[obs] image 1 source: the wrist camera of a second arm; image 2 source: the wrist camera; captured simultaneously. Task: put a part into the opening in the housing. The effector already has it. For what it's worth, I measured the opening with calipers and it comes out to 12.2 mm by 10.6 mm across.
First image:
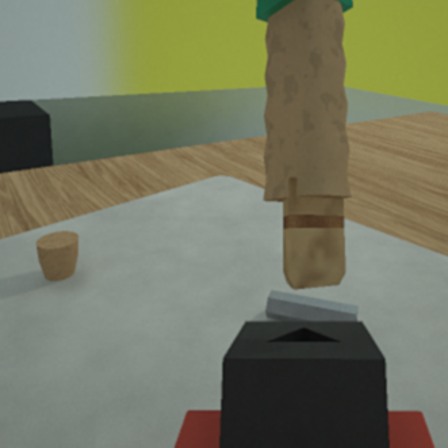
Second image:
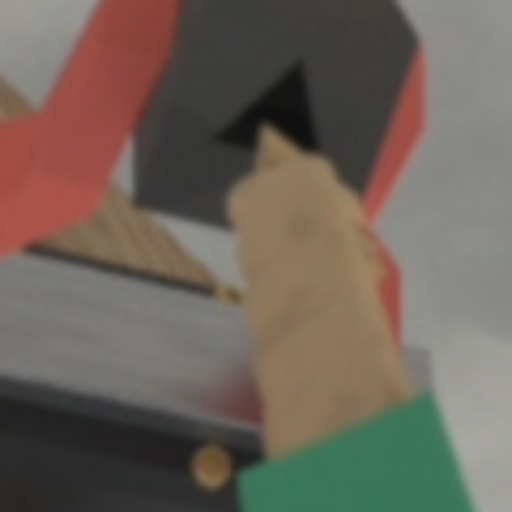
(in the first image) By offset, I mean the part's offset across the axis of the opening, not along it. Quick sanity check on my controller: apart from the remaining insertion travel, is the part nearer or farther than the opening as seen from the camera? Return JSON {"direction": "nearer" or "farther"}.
{"direction": "nearer"}
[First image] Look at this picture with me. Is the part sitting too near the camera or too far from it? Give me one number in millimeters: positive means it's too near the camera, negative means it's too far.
+2.1 mm
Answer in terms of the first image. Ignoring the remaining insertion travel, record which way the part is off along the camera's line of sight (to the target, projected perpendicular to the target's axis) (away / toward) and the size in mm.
Toward, 2.1 mm
